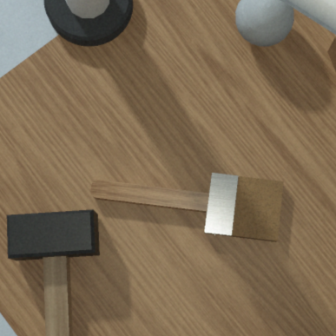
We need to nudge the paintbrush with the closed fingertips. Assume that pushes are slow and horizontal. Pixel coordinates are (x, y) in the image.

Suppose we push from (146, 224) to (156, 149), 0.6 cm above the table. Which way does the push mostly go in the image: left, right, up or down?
up

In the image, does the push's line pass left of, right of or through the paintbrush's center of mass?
Left of it

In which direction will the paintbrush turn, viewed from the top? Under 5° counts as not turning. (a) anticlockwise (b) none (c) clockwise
c
